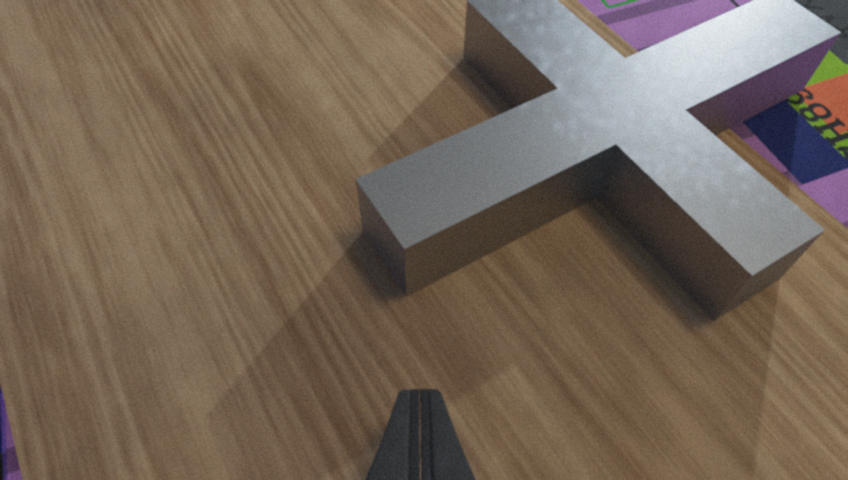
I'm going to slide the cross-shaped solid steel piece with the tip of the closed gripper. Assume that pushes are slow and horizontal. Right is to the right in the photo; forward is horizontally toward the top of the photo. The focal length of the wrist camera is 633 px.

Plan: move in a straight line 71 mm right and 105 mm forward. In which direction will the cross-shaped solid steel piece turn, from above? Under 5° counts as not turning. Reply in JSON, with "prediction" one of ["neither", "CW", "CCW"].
{"prediction": "neither"}
